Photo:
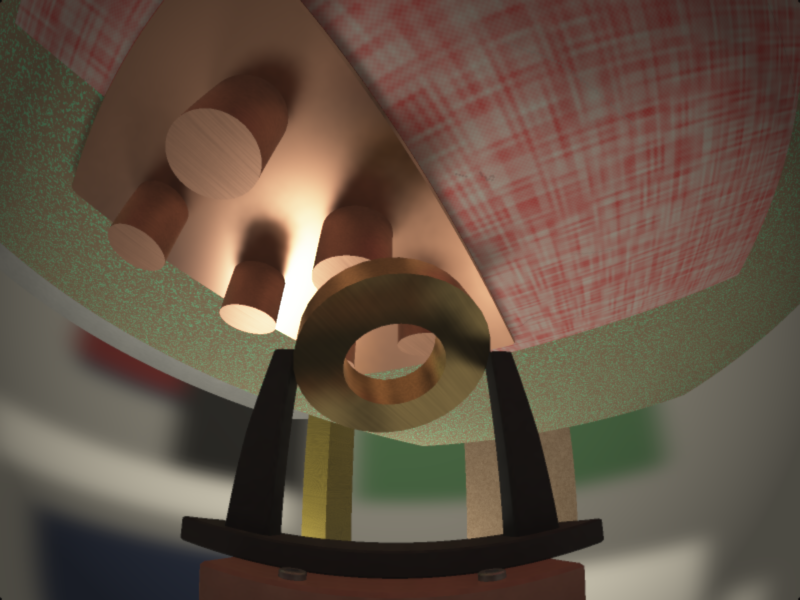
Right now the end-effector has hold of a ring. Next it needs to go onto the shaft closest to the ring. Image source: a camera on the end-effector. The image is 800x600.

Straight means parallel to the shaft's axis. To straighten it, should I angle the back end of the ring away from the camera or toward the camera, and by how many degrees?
Away from the camera, 31.4 degrees
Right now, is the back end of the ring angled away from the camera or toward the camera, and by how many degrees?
Toward the camera, 31.4 degrees
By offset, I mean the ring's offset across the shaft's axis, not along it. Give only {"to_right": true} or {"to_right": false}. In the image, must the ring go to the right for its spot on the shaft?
{"to_right": false}
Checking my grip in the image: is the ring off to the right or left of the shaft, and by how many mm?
Right, 12.7 mm
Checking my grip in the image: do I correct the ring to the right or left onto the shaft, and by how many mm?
Left, 12.7 mm
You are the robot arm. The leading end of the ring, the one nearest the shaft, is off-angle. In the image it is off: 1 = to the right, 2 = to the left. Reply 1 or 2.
2
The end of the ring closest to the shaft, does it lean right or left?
It leans left.
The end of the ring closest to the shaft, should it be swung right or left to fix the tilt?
It should be swung right.
